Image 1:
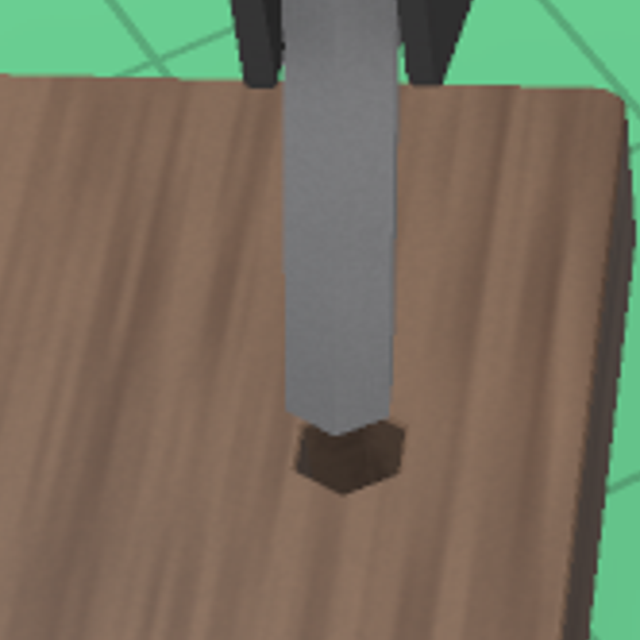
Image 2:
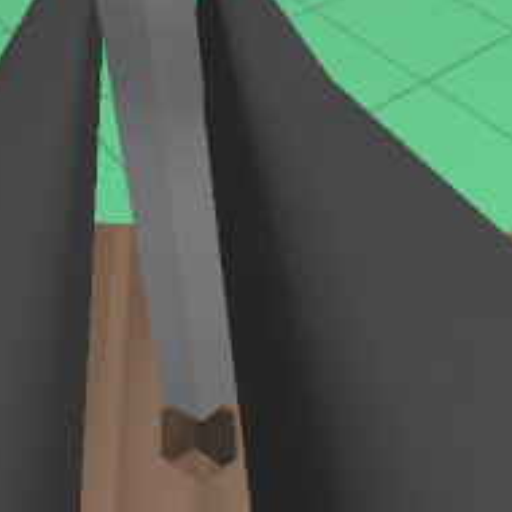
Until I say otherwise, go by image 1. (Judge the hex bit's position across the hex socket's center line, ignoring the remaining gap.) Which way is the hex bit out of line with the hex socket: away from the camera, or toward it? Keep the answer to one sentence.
It is out of line toward the camera.
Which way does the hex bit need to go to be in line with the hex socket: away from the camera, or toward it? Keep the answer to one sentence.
It needs to go away from the camera.
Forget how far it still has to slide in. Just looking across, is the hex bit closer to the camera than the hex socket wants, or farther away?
closer
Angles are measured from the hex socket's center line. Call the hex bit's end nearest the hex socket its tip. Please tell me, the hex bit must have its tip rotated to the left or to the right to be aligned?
To the right.
